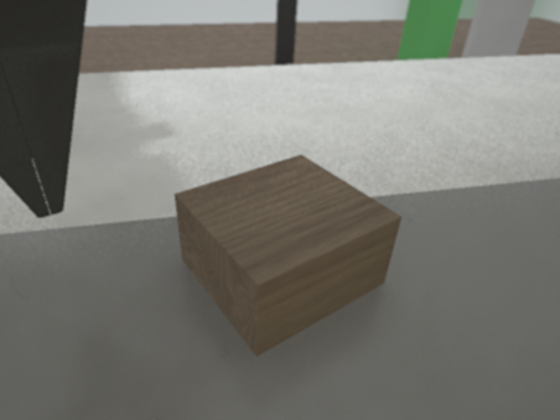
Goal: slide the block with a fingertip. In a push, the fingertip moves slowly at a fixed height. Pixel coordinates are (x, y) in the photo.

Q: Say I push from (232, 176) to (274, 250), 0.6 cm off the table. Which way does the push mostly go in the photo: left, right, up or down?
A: down

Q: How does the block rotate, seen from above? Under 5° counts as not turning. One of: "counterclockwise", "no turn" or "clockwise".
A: no turn
